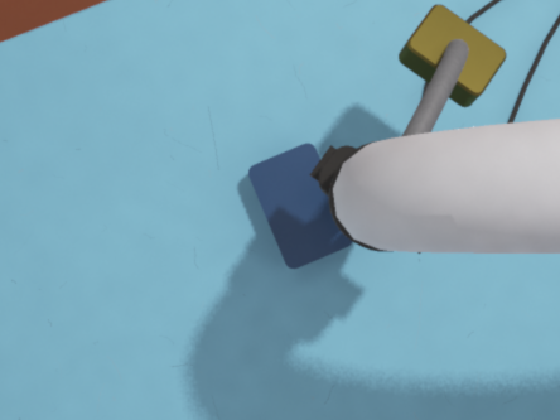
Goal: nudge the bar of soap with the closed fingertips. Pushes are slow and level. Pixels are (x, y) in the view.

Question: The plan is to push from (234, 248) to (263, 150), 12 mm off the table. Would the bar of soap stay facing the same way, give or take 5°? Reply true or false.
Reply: false
